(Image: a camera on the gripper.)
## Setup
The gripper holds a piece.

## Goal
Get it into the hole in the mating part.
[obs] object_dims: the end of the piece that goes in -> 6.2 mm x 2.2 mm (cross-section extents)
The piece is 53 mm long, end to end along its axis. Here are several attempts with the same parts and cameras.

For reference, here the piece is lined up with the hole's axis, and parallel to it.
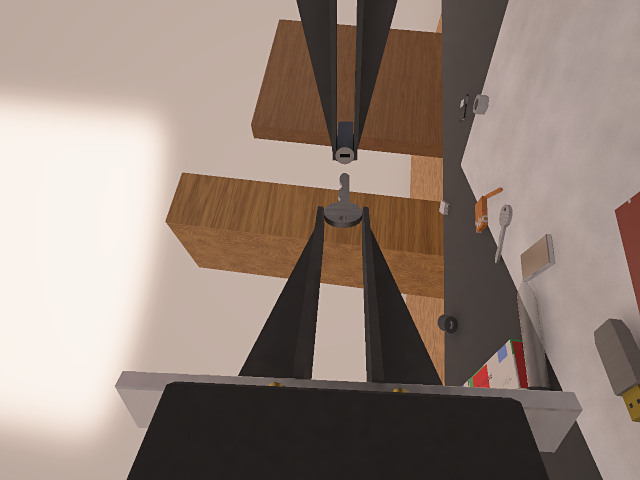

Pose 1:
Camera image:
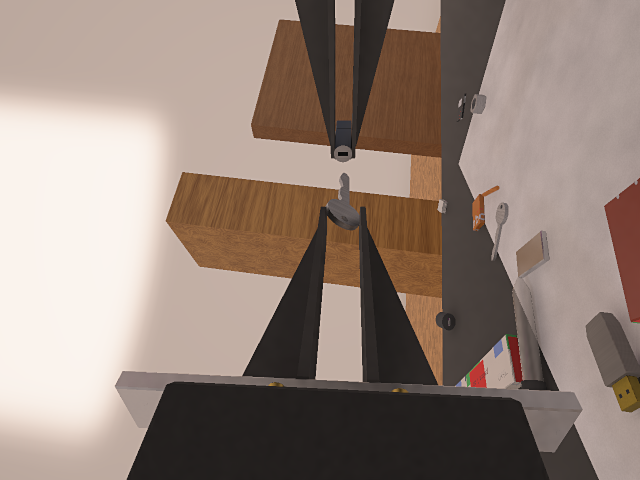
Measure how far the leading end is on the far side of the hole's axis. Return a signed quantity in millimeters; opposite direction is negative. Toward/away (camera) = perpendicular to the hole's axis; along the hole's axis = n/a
-1
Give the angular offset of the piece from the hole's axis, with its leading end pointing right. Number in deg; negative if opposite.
0

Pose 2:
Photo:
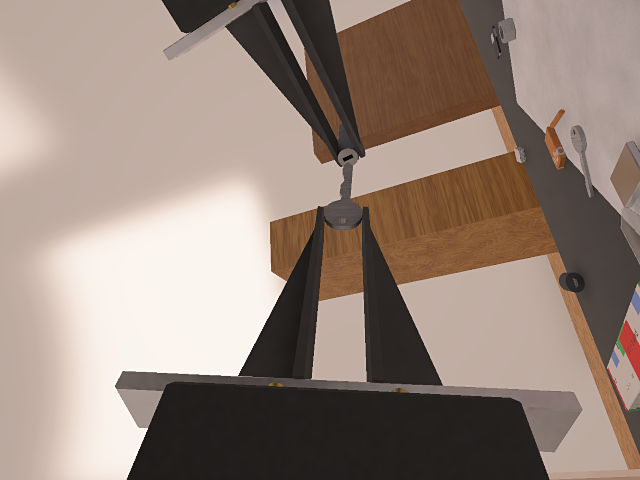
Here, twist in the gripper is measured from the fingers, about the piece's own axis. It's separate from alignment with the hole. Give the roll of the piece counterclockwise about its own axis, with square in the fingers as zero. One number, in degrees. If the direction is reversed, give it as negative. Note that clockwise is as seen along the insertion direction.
0
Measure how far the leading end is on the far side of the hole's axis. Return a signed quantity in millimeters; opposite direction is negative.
0
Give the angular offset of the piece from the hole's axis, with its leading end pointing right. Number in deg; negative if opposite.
3

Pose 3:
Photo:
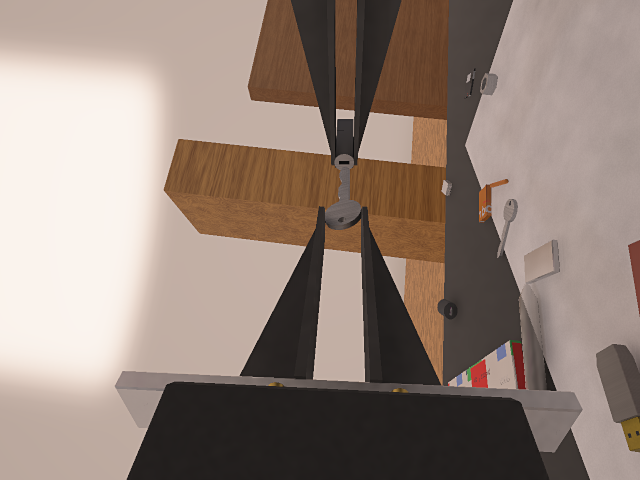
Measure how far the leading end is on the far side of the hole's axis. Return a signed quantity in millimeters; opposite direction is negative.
-3
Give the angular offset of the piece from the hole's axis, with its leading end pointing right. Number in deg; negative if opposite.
0

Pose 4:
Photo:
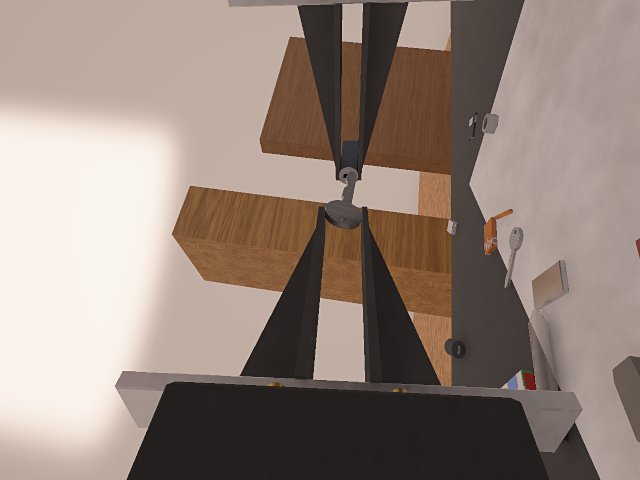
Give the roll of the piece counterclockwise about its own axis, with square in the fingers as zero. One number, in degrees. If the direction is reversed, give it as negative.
-16
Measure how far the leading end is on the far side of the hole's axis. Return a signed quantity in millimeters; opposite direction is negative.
-7
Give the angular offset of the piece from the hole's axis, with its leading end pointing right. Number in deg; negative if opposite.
5

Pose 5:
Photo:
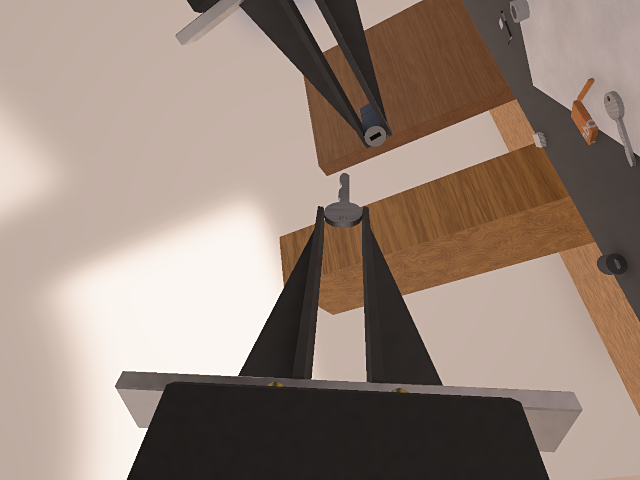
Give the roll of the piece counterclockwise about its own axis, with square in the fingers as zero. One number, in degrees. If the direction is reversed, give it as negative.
0
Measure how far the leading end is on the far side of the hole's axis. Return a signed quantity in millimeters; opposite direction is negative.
21
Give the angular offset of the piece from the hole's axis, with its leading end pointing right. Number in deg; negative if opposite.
2

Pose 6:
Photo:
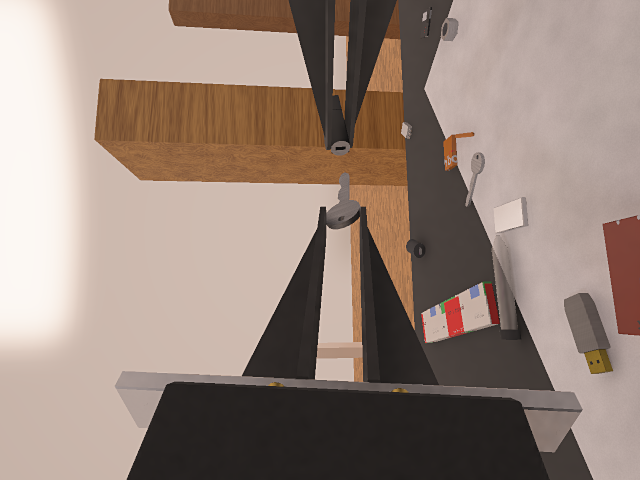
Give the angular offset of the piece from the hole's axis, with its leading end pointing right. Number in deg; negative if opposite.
6

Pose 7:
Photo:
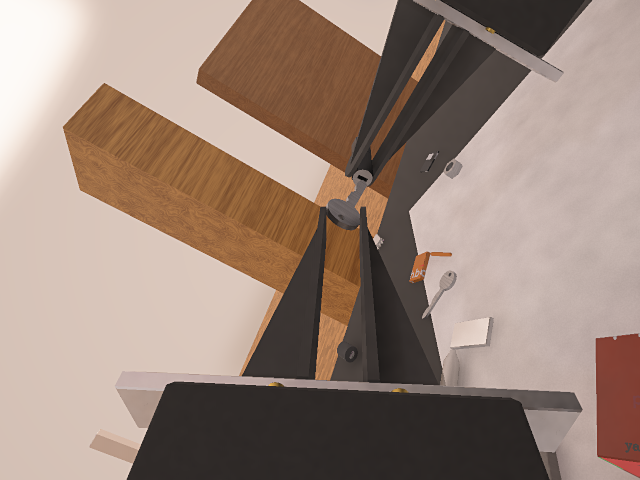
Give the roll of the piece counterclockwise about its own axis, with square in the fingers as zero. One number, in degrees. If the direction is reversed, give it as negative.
-30
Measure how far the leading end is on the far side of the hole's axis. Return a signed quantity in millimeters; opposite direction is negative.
-2
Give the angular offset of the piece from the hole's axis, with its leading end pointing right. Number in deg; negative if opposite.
14
